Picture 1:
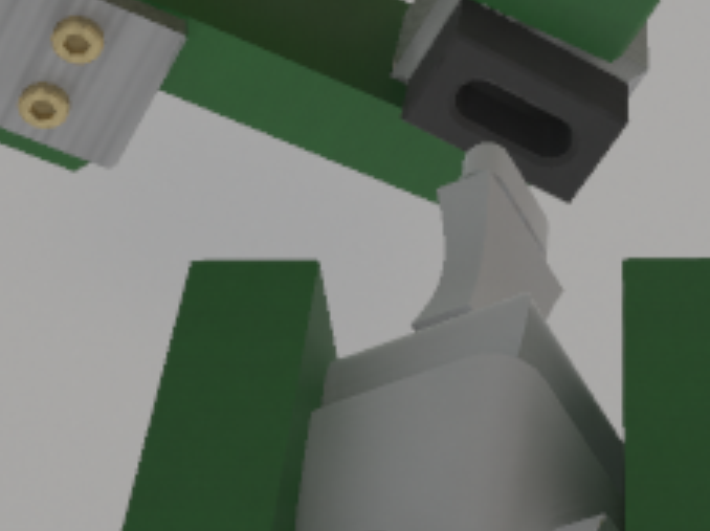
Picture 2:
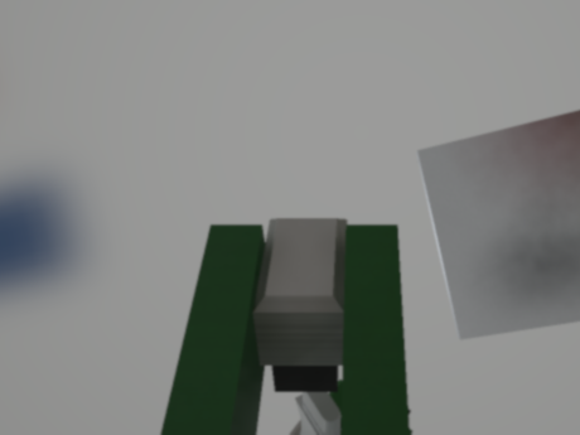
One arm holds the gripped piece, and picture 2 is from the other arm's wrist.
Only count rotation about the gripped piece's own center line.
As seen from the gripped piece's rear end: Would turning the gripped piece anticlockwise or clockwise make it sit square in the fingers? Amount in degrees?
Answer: Clockwise, 24.9°
